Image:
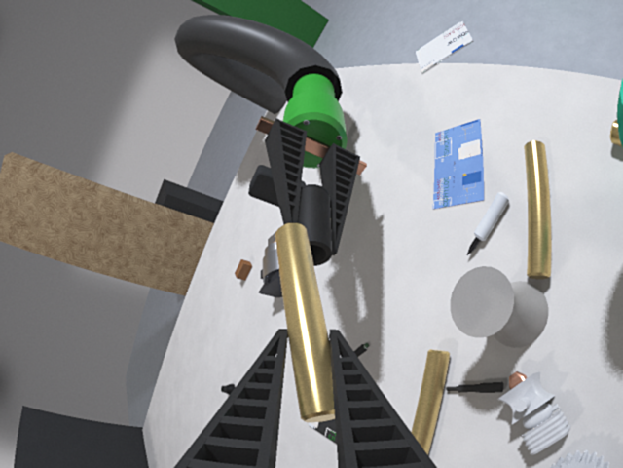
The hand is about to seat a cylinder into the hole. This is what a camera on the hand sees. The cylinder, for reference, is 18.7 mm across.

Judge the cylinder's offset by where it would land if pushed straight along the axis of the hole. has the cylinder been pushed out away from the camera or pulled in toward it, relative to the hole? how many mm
pulled in toward the camera, 26.3 mm

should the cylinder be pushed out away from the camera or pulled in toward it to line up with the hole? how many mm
pushed out away from the camera, 26.3 mm

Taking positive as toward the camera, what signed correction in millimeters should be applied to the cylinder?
-26.3 mm

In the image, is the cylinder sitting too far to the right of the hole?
No

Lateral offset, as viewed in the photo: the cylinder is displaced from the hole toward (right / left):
Left

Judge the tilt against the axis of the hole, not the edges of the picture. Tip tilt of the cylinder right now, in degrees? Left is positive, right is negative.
+10°
